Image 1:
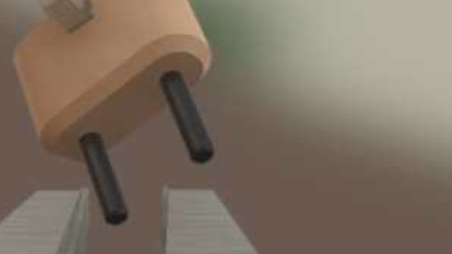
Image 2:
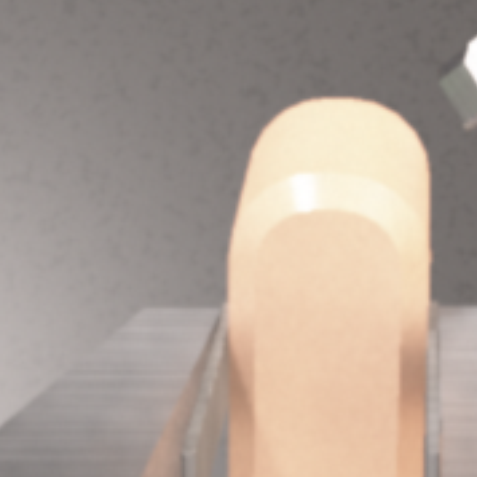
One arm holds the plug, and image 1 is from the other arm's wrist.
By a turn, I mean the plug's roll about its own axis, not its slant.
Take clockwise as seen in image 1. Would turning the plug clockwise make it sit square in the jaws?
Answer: Yes

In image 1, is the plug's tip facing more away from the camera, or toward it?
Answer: Toward

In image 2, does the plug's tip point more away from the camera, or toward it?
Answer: Away
